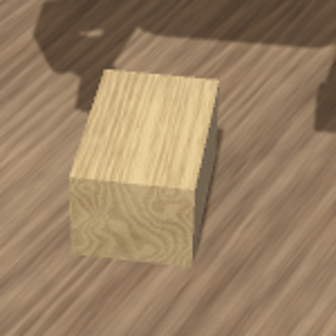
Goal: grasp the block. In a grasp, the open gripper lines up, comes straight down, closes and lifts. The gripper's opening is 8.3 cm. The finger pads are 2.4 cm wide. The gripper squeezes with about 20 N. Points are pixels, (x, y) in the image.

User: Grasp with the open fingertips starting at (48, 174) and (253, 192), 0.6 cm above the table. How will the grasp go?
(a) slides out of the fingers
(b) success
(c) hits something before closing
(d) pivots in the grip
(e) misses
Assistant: b
